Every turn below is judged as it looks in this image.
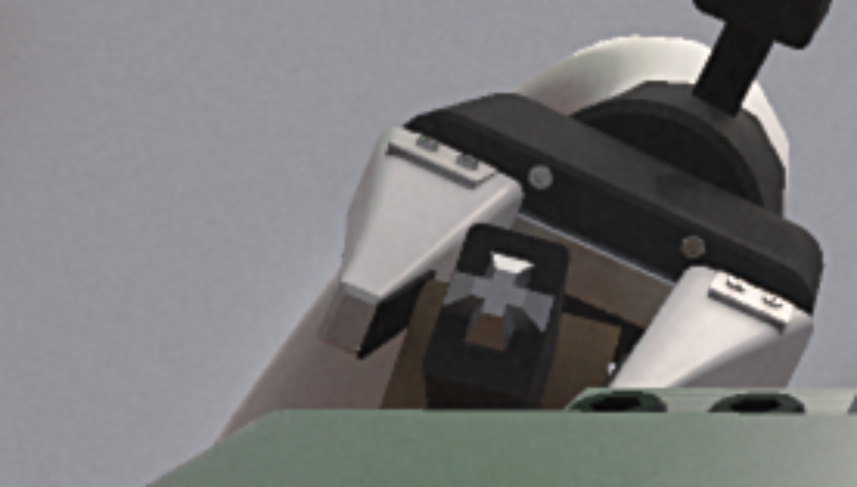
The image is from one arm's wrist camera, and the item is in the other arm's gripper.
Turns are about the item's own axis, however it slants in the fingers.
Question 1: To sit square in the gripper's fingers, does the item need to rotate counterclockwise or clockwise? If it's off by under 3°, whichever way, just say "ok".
Clockwise

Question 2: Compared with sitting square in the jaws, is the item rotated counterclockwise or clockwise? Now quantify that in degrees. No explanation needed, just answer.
Counterclockwise, 10°
